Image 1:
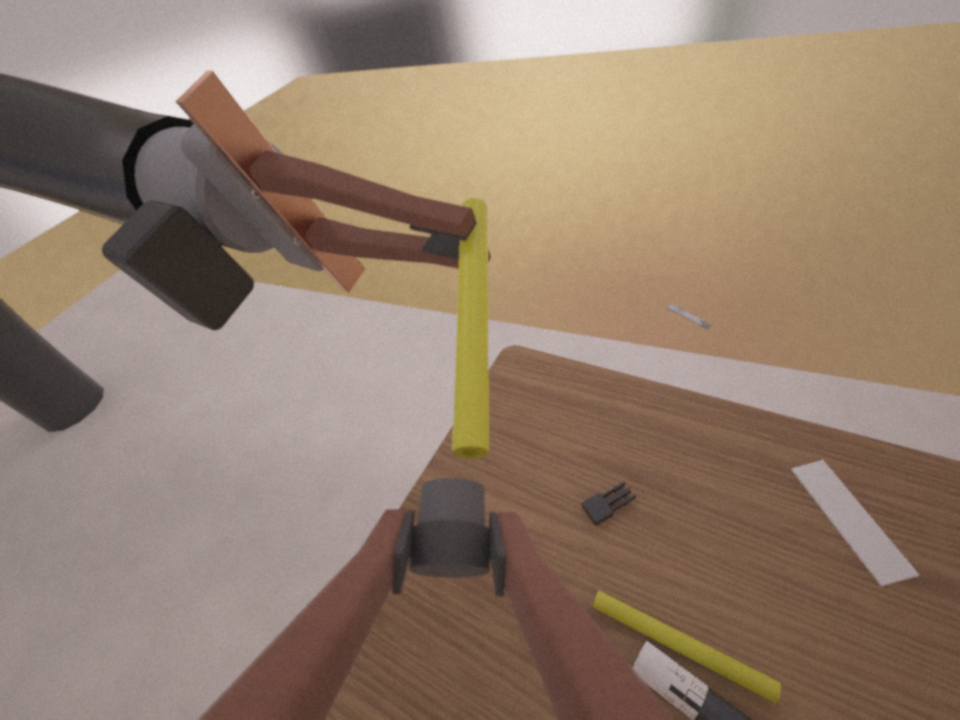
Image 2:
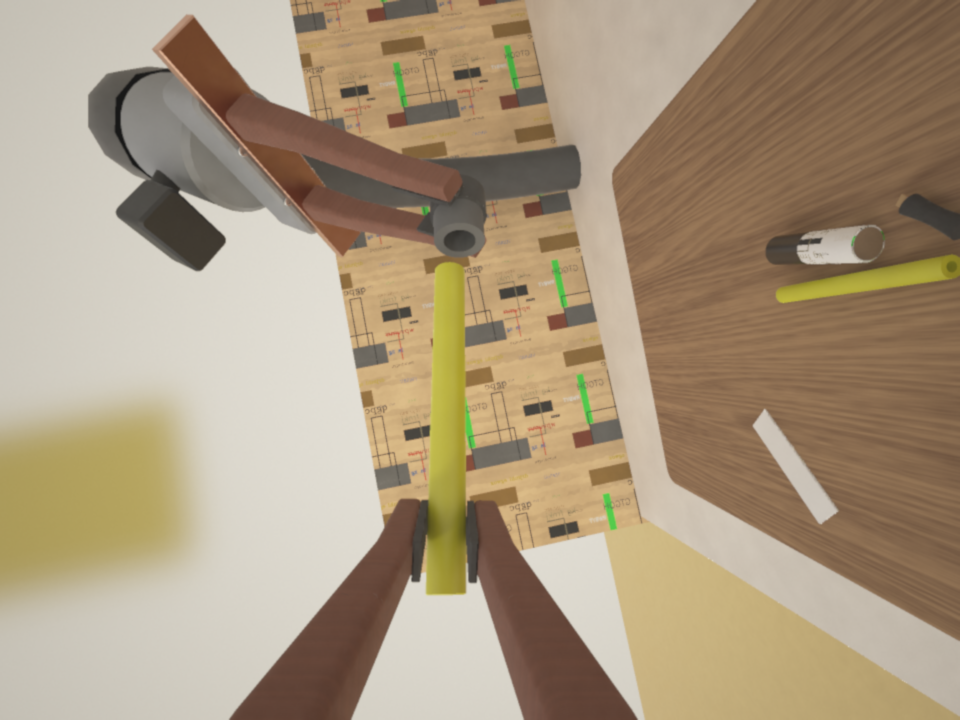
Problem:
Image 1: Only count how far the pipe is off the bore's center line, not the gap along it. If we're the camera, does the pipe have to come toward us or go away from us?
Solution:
away from us
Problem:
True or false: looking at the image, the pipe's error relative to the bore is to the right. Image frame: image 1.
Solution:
True
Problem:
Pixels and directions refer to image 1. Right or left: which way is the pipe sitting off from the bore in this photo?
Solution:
right
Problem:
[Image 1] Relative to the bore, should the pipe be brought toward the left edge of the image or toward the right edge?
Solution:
It should be brought toward the left edge.
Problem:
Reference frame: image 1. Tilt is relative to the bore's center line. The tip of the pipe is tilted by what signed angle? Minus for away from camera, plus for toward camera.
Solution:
-2.1°
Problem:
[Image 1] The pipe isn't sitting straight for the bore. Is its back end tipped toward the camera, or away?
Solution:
Toward
